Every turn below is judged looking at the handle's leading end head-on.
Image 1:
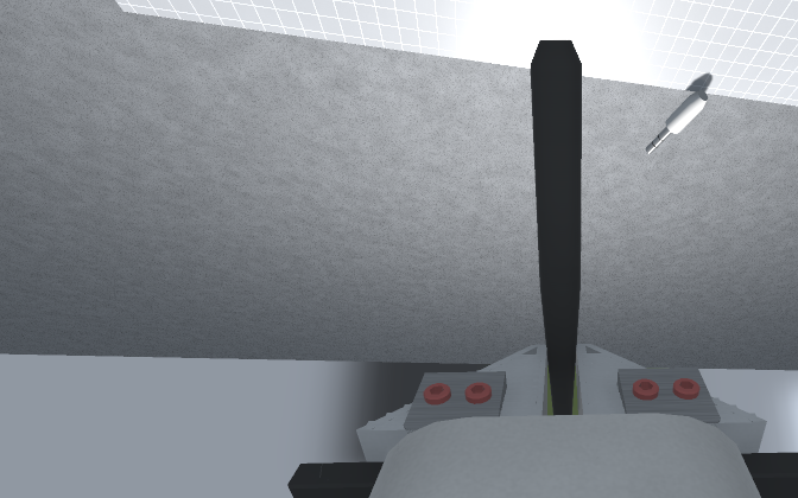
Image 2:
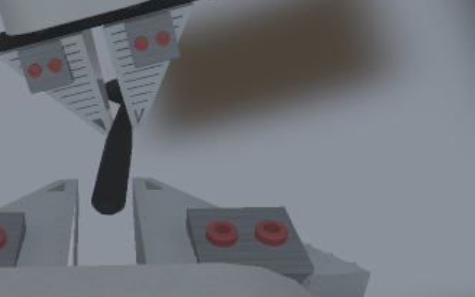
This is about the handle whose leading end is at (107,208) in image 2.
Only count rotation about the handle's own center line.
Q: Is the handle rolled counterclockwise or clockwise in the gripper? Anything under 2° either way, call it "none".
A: Clockwise
